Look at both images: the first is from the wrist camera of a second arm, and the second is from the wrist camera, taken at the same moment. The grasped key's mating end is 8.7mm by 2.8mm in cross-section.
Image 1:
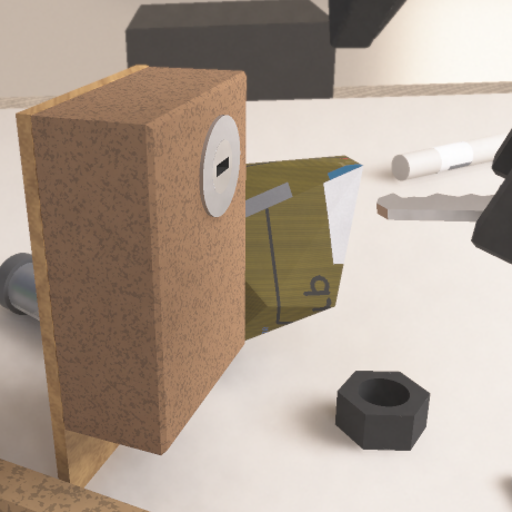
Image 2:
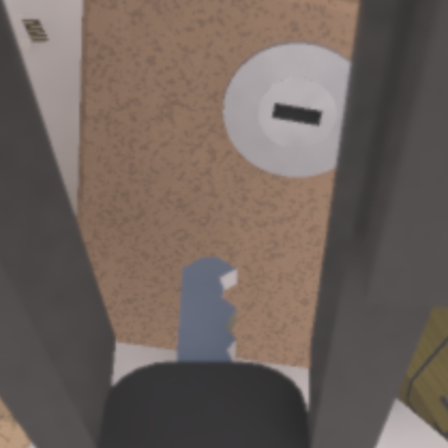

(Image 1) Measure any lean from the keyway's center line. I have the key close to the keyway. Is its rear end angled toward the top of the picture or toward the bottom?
Top

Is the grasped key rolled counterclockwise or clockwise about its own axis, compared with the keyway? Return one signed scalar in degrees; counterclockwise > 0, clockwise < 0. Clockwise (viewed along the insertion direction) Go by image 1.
8

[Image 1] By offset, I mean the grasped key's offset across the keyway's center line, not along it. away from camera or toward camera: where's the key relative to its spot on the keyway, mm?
toward camera, 12.5 mm

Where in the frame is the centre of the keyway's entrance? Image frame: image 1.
(222, 166)

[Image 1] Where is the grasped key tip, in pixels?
(377, 205)

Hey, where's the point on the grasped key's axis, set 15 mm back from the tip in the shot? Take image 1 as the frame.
(445, 206)

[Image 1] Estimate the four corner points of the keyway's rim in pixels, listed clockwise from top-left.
(216, 165), (228, 156), (228, 167), (216, 177)

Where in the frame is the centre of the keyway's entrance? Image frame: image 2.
(297, 114)

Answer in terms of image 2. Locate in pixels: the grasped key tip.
(210, 264)

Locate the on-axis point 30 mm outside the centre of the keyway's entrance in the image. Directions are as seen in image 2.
(297, 214)

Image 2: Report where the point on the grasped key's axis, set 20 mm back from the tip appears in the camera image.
(208, 345)

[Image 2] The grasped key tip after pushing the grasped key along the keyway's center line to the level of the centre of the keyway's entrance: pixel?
(224, 107)

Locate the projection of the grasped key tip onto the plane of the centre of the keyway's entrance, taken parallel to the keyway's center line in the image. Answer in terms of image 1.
(203, 186)
